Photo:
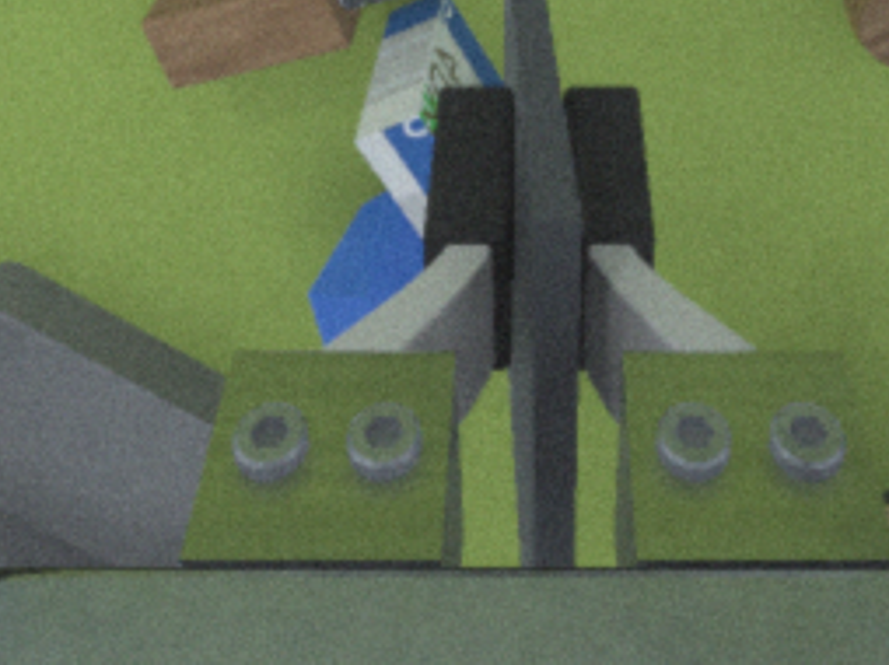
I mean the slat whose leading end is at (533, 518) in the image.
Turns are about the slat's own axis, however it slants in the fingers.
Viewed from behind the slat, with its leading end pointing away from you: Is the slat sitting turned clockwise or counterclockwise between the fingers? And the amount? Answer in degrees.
Counterclockwise, 4.3°
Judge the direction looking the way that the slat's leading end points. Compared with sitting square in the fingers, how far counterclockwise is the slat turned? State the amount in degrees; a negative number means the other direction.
4.3
